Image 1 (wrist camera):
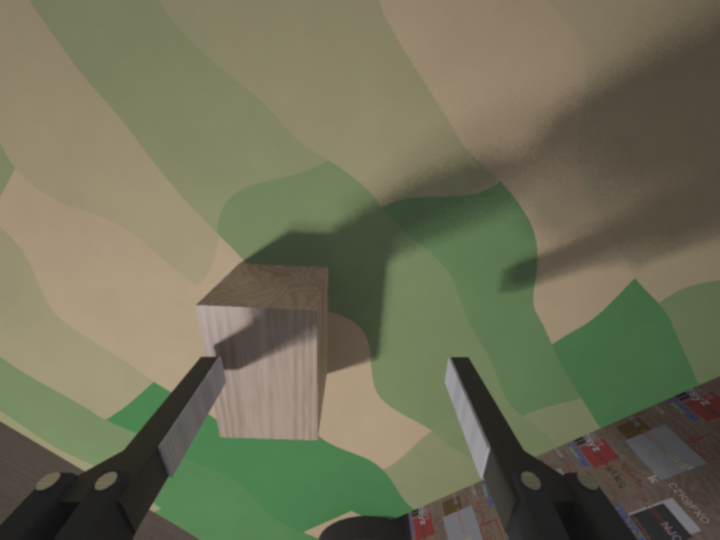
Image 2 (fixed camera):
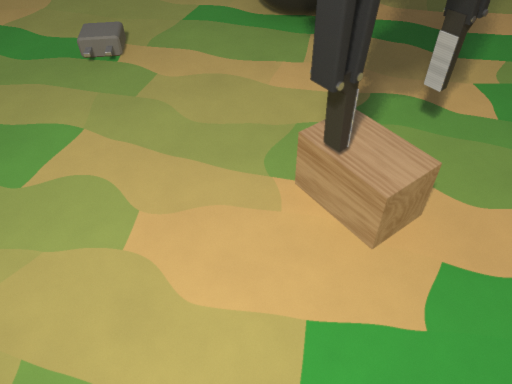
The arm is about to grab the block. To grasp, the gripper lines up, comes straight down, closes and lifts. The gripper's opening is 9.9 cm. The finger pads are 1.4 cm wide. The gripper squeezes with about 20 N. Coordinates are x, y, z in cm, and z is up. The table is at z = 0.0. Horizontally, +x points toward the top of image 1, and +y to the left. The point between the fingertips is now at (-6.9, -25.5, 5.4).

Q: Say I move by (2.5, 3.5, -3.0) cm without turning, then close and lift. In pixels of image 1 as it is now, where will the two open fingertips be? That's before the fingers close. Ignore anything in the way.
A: (171, 290) and (367, 290)

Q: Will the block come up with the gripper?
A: Yes.

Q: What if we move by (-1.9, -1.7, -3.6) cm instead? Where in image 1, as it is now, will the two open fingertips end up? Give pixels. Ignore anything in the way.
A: (285, 351) and (454, 352)

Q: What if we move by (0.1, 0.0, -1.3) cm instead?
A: (235, 348) and (439, 349)

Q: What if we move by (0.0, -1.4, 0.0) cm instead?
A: (255, 369) and (478, 369)

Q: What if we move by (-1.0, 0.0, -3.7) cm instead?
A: (254, 338) and (426, 339)
